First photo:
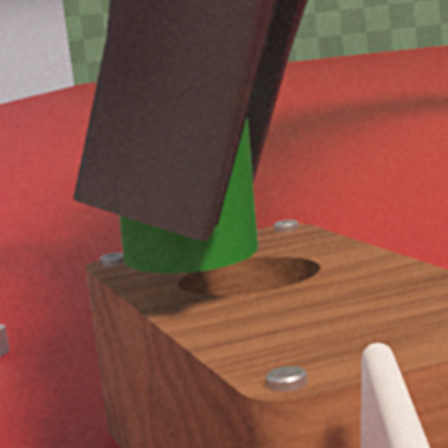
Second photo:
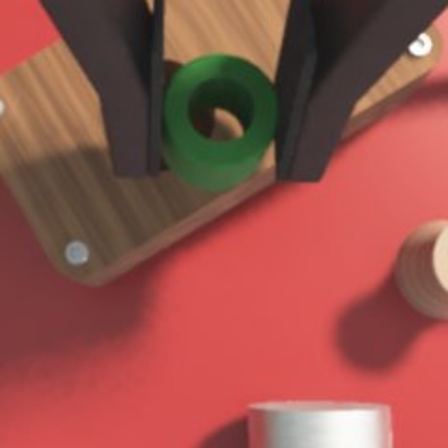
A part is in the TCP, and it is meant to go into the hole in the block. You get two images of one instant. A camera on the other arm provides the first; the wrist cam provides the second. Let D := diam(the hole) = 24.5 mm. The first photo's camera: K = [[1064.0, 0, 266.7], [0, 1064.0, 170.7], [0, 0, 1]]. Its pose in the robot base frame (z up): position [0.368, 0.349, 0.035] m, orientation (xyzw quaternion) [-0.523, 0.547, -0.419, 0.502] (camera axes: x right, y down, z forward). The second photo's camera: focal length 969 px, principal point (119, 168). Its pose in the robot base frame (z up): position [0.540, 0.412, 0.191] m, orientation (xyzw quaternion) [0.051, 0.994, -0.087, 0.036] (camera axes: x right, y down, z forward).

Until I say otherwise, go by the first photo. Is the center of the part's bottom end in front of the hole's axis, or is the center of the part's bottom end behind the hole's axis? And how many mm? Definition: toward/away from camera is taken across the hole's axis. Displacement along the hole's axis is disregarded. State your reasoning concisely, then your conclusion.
The first photo: lower end at (191, 252), hole at (249, 274)
The second photo: lower end at (213, 137), hole at (157, 114)
Let g be the gap along the axis, d the offset away from the first photo's camera, and s the offset to the right in the first photo
s ≈ -9.0 mm
In the first photo it looks 4.5 mm out along the axis: 0.97 g + 0.24 d + 0.01 s = 4.5
In the second photo it looks 10.2 mm across the axis (right is positive): -1.0 d - 0.04 s = 10.2
Solving: g = 7.2 mm, d = -9.8 mm
Answer: In front, 9.8 mm
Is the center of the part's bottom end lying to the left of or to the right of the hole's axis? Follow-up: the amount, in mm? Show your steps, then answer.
Lower end at (191, 252), hole at (249, 274)
Gap along the axis ≈ 7.1 mm
Pushed straight in, it lands at (196, 296)
Its miss has a component of 54.4 px to the left
Scale that way ≈ 6.06 px/mm
Offset = 54.4 / 6.06 = 9.0 mm
Answer: Left, 9.0 mm
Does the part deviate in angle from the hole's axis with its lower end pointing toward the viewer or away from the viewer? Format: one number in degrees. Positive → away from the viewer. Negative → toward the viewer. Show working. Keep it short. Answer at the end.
If it were straight, the part would be seen about 78° from end-on
It's seen about 74° from end-on
Its upper end leans 78 - 74 = 4° toward the viewer, so its lower end points away from the viewer
Answer: 4
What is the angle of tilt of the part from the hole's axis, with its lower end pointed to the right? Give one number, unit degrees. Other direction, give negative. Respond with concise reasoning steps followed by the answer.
Lower end at (191, 252)
10 mm back along its center line: (185, 191)
If it were straight, that would be at (183, 191)
The difference has a component of 1.8 px to the right
At about 6.35 px/mm, that's 1.8 / 6.35 = 0.3 mm
Its upper end leans asin(0.3 / 10) = 2° that way, so its lower end points to the left
Answer: -2
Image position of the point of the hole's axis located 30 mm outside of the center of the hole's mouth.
(228, 99)
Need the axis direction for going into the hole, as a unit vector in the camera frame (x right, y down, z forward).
[0.11, 0.98, 0.15]
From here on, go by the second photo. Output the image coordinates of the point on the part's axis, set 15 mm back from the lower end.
(218, 118)
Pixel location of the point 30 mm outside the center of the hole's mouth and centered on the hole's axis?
(150, 77)
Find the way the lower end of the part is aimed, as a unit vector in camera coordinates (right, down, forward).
[0.03, 0.21, 0.98]
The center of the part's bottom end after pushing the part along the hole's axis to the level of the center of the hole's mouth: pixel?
(212, 144)
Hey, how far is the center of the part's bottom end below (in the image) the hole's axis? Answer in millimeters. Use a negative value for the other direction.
6.7
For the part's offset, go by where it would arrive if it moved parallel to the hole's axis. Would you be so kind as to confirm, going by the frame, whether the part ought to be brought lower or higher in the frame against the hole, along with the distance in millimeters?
Higher, 6.7 mm
